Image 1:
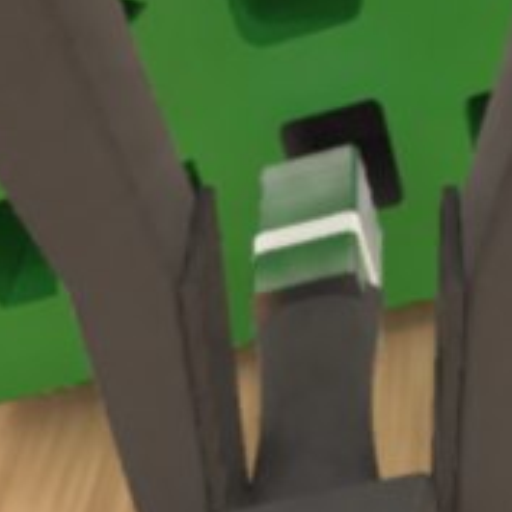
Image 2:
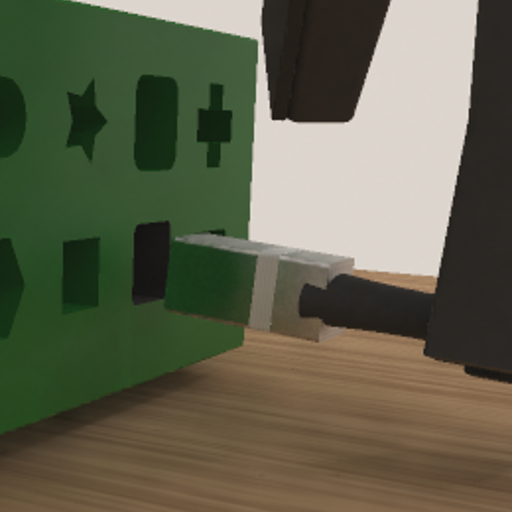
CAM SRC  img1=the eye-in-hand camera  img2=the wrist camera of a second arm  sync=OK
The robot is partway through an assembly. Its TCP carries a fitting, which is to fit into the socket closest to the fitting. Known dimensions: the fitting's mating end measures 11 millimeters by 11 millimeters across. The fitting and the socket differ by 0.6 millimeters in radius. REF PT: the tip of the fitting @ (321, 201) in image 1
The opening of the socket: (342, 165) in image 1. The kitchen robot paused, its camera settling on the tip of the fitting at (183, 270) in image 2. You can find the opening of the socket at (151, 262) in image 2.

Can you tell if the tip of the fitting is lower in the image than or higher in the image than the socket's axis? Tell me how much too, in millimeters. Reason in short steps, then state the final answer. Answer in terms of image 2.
Tip at (183, 270), socket at (151, 262)
Gap along the axis ≈ 6.5 mm
Pushed straight in, it lands at (144, 267)
Its miss has a component of 5.6 px toward the bottom of the picture
Scale that way ≈ 6.64 px/mm
Offset = 5.6 / 6.64 = 0.8 mm
Answer: lower, 0.8 mm

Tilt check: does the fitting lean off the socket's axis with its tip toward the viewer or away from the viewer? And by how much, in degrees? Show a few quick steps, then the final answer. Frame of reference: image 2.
If it were straight, the fitting would be seen about 65° from end-on
It's seen about 65° from end-on
Its back end leans 65 - 65 = 0°
Answer: 0°

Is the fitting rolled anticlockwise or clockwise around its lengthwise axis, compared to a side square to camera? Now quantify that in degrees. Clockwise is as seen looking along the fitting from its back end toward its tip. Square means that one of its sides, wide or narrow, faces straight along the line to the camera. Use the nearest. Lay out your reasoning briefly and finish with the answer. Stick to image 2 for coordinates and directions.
Across its tip, its midline runs from (179, 305) to (187, 235)
Square to the camera, that would run from (176, 305) to (189, 236)
So it's rolled about 9° anticlockwise
Answer: anticlockwise, 9°

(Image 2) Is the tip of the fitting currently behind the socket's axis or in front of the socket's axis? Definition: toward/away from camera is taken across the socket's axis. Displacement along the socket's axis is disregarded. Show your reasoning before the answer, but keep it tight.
Image 2: tip at (183, 270), socket at (151, 262)
Image 1: tip at (321, 201), socket at (342, 165)
Let g be the gap along the axis, d the offset away from image 2's camera, and s the offset downward in image 2
s ≈ 0.8 mm
In image 2 it looks 4.7 mm out along the axis: 0.89 g + 0.45 d = 4.7
In image 1 it looks -2.1 mm across the axis (right is positive): 0.98 d + 0.21 s = -2.1
Solving: g = 6.5 mm, d = -2.3 mm
Answer: in front
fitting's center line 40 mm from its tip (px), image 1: (314, 436)
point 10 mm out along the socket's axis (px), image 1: (340, 206)
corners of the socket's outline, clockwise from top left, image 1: (275, 124), (380, 95), (406, 203), (307, 229)
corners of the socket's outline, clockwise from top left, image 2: (134, 224), (171, 220), (167, 297), (131, 306)
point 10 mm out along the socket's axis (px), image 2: (212, 267)
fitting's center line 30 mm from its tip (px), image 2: (380, 307)
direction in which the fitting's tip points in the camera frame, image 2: [-0.87, -0.19, 0.46]
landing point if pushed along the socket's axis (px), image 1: (323, 175)
